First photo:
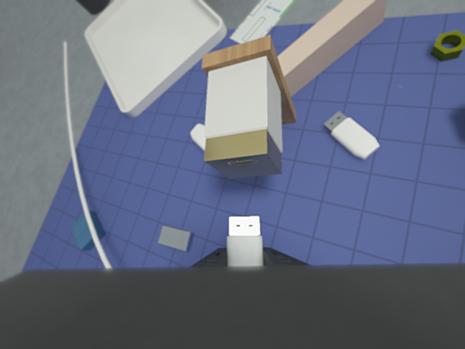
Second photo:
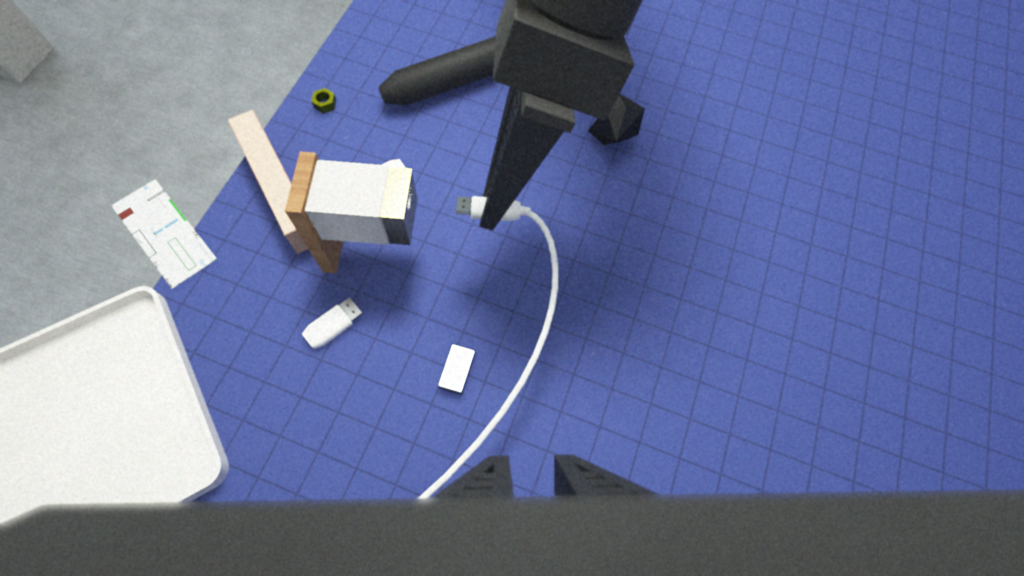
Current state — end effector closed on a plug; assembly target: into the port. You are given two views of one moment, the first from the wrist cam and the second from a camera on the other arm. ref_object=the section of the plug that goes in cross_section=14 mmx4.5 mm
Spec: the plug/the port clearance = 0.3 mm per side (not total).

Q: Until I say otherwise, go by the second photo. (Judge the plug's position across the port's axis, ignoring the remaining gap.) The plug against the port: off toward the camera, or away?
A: away

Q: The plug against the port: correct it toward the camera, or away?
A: toward the camera

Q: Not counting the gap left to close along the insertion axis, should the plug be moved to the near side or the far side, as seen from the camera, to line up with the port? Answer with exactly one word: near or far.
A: near

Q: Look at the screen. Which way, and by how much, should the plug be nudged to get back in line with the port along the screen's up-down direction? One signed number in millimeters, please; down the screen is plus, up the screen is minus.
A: -2.0 mm

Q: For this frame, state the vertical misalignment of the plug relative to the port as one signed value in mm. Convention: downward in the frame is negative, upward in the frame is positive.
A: -2.0 mm

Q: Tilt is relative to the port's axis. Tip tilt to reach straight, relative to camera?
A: 2.3° away from the camera.

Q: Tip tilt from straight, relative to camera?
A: 2.3° toward the camera.

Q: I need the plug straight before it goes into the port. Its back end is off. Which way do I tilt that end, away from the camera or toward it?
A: Toward the camera.
